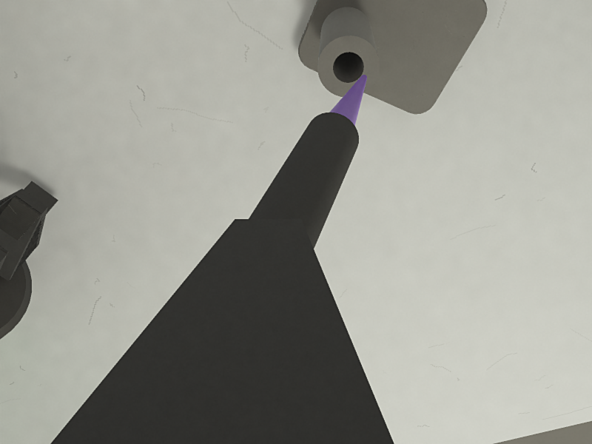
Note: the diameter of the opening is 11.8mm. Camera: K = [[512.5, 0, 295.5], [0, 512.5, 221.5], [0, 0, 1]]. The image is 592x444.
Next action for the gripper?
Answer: Swing the gripped dropper's back end 13 degrees to the right, pivoting on its leading end. Move the gripped dropper 5.4 mm to the left. Then slide it straight in.
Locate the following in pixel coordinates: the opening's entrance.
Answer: [348, 67]
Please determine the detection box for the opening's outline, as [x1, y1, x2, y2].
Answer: [333, 51, 363, 82]
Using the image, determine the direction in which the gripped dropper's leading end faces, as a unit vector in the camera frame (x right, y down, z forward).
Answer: [0.29, -0.57, 0.77]
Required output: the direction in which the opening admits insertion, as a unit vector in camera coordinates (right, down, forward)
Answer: [0.07, -0.55, 0.83]
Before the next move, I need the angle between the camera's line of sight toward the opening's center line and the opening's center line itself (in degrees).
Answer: 17 degrees
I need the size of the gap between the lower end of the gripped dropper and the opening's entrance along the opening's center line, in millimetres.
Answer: 13.2 mm
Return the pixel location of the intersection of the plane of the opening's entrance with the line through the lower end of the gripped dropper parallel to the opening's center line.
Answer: [362, 66]
